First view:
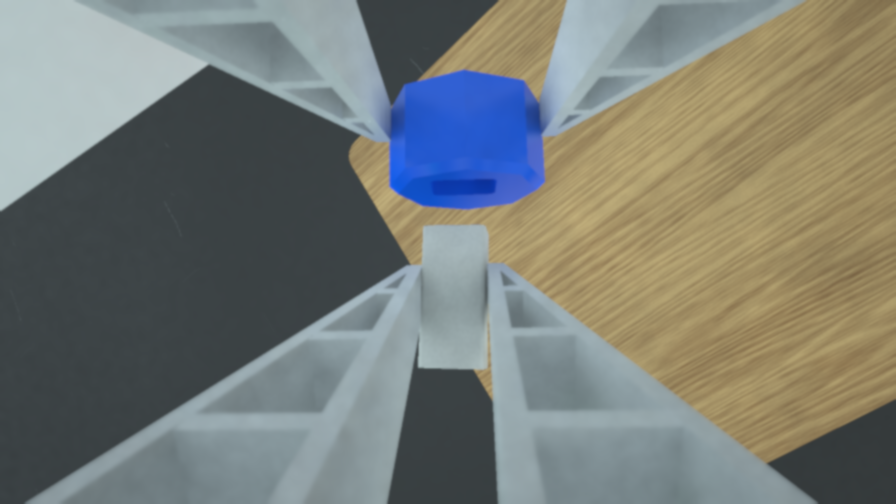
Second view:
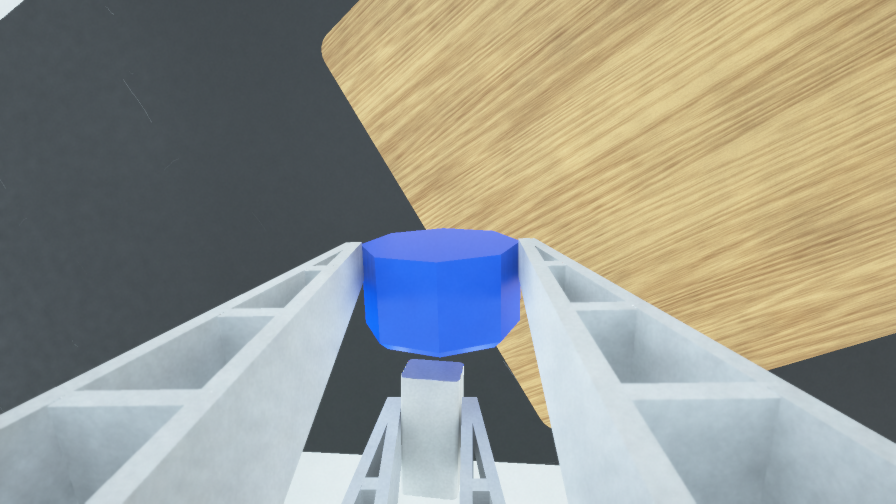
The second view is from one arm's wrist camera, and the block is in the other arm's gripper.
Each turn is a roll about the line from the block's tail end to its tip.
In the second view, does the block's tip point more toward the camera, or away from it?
Toward

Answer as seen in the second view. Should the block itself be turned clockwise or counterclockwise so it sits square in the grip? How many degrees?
5° counterclockwise

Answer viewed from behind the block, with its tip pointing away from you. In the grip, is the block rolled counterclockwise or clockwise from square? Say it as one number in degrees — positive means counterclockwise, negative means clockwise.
5
